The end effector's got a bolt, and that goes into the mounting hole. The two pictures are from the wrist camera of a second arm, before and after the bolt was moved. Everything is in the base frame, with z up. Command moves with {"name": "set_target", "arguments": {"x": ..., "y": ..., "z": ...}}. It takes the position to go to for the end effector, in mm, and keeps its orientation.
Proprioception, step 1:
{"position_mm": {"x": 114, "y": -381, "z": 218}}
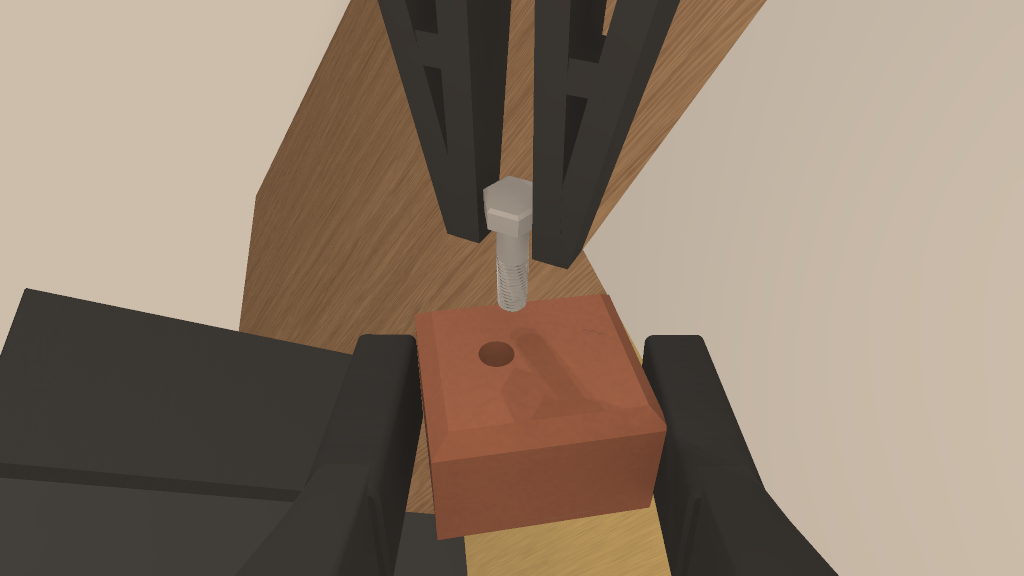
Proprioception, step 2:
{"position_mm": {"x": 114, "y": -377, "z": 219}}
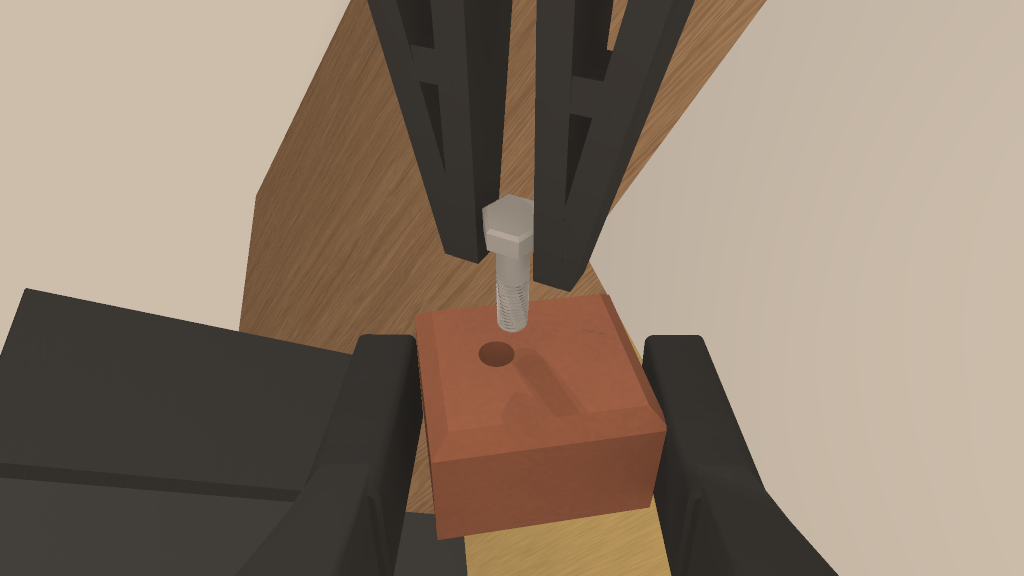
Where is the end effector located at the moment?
{"x": 114, "y": -377, "z": 219}
